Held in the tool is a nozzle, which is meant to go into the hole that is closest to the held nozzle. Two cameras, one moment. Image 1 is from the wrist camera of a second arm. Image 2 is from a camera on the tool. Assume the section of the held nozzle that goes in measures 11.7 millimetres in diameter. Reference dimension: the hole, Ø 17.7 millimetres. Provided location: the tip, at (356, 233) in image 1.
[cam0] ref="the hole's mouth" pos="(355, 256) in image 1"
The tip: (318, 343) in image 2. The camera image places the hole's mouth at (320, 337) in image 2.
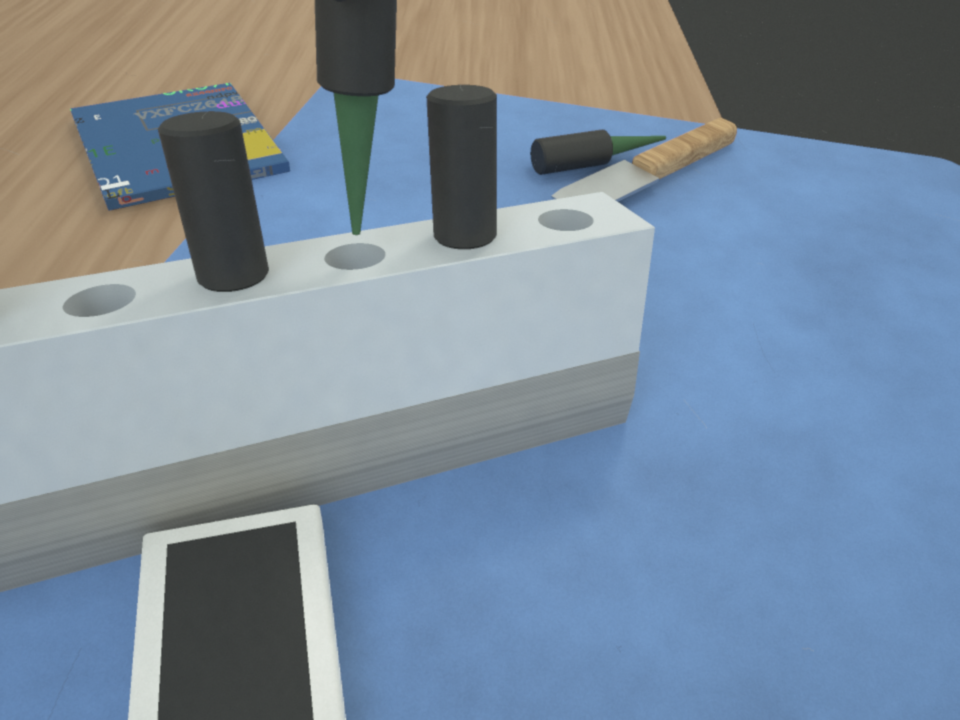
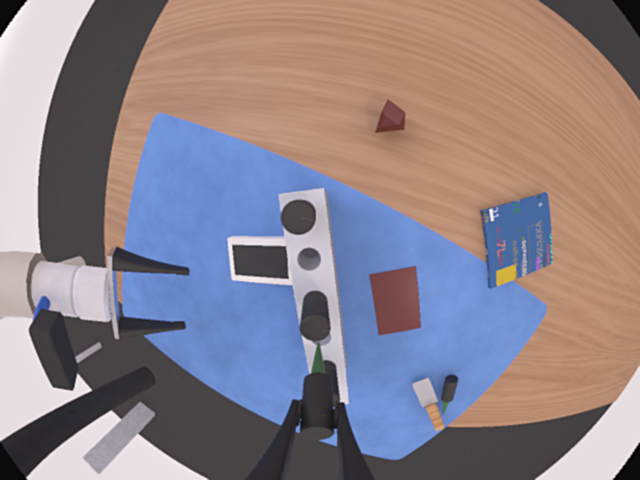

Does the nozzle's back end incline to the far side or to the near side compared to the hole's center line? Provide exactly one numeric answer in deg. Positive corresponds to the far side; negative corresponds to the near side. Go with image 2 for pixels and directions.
5.9

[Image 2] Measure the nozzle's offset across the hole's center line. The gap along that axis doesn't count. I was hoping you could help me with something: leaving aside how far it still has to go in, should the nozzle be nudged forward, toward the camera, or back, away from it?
forward

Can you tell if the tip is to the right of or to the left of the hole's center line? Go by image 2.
left

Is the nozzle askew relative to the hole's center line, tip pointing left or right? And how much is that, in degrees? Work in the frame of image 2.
right, 1.3°
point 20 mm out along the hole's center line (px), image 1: (347, 189)
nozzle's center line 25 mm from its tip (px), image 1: (356, 145)
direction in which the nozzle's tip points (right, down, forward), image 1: [-0.09, 0.83, 0.55]
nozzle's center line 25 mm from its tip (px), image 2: (318, 365)
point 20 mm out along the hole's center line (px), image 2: (321, 351)
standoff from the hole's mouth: 7.7 mm
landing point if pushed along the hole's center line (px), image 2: (318, 338)
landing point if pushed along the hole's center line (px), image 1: (359, 258)

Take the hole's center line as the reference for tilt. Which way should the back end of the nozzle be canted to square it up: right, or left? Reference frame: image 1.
It should be canted left.

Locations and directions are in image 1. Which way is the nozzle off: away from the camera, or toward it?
toward

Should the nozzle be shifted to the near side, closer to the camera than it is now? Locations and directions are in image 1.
No
